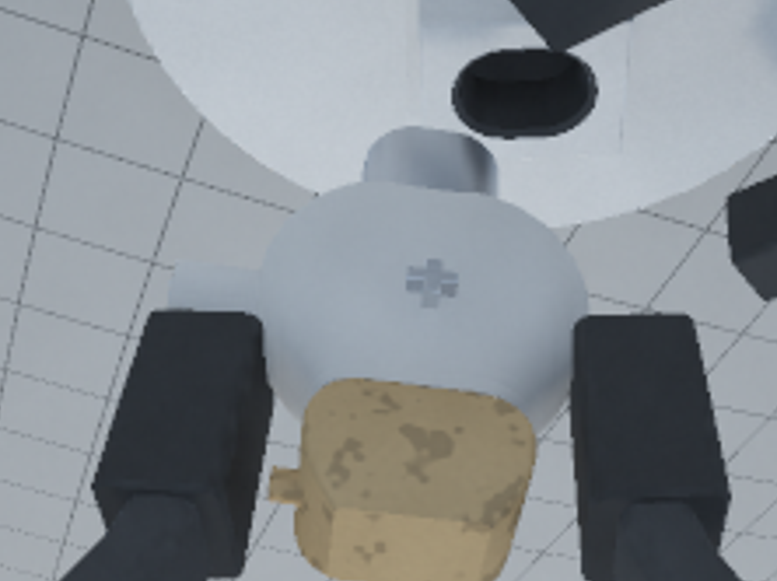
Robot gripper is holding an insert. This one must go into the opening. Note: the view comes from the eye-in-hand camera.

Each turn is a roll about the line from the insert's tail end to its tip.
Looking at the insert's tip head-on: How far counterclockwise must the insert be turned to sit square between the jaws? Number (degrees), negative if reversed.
-9

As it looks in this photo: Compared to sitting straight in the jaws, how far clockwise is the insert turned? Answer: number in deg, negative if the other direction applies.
9

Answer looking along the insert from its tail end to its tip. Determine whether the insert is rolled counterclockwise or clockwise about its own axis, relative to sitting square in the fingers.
clockwise

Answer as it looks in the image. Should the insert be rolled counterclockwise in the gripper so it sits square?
yes
